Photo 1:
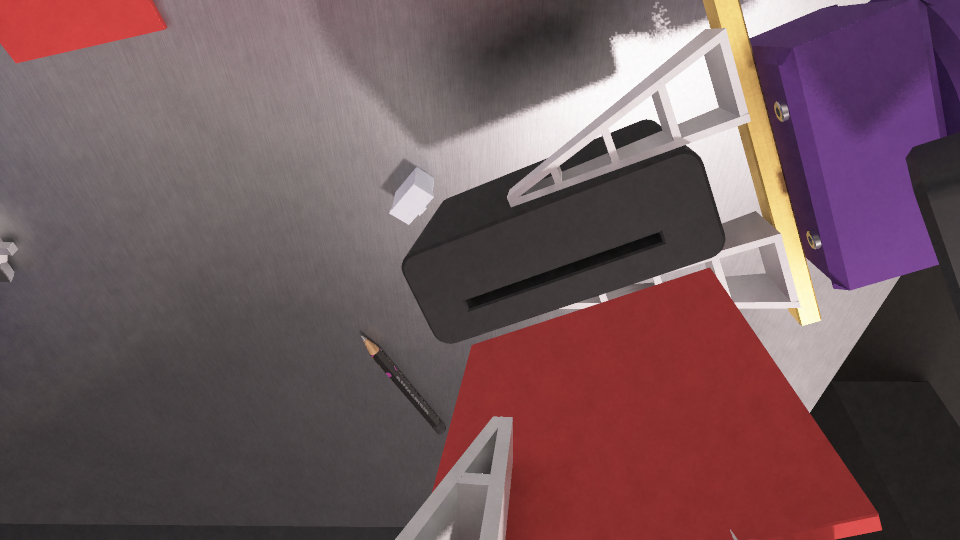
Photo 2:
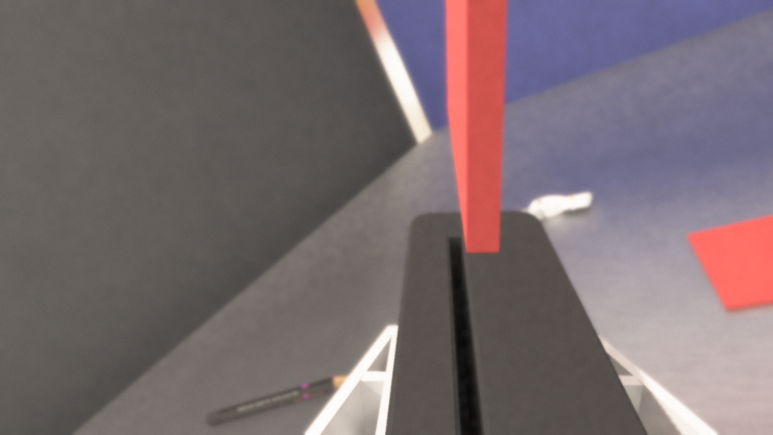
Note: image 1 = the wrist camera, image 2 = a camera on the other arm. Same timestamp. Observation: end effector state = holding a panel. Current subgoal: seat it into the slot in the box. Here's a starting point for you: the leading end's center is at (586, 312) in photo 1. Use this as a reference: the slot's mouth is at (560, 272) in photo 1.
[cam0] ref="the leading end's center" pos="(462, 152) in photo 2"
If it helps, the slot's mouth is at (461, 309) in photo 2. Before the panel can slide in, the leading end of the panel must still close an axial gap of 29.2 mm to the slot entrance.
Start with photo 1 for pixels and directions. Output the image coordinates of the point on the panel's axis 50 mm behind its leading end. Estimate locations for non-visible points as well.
(603, 458)

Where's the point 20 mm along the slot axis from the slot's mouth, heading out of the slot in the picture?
(561, 303)

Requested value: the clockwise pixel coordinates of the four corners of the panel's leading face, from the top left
(471, 344), (709, 267), (712, 276), (475, 352)

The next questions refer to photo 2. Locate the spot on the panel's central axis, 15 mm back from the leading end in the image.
(462, 30)

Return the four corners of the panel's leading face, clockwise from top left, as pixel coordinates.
(447, 111), (460, 110), (498, 253), (466, 254)

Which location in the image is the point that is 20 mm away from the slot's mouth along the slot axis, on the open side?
(461, 200)

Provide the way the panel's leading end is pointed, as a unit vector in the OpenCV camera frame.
[0.07, 0.92, 0.40]

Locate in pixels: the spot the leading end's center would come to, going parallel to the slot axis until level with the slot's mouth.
(462, 331)

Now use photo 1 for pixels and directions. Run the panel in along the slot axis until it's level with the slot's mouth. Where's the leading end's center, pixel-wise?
(580, 266)

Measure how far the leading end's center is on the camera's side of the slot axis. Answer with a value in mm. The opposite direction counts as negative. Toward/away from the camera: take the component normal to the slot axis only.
1

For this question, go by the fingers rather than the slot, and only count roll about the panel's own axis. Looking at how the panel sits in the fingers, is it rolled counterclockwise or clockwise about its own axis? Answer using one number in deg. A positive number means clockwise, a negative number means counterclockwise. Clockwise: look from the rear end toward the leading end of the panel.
-22

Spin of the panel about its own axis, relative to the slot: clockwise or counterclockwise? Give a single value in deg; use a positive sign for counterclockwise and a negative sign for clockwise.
0

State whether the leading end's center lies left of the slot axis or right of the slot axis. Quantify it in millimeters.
right, 6 mm

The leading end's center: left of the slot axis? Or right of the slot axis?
right
